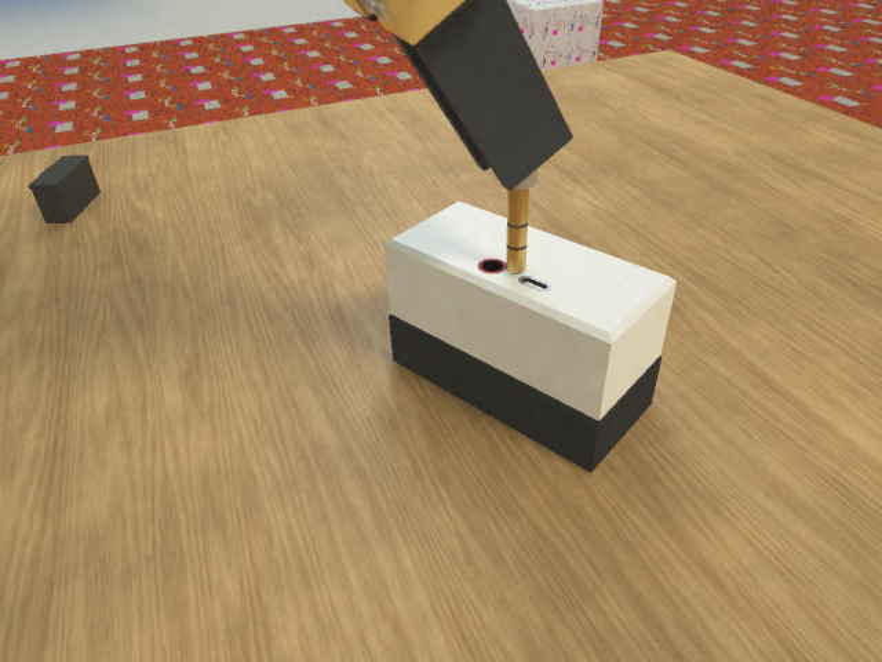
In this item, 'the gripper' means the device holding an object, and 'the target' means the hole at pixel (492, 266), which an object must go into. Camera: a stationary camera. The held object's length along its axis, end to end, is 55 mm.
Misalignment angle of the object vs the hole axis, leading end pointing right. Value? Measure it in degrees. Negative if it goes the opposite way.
+0.8

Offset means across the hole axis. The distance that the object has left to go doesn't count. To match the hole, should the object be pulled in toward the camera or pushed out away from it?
Pushed out

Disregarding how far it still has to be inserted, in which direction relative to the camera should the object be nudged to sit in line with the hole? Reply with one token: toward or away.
away
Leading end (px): [515, 270]
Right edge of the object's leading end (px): [522, 270]
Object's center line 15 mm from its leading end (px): [517, 228]
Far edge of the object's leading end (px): [515, 267]
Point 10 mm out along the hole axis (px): [492, 238]
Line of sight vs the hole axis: 58.2°
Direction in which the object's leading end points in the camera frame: [0.04, 0.81, 0.58]

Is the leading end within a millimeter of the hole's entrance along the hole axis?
Yes
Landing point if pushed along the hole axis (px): [515, 272]
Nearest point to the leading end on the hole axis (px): [492, 264]
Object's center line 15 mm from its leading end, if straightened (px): [517, 228]
